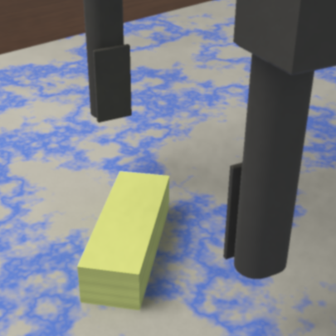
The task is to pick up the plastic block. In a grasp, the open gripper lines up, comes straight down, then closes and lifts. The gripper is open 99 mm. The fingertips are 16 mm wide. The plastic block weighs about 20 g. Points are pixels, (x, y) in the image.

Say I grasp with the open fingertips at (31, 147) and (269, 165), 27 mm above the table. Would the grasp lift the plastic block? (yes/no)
no
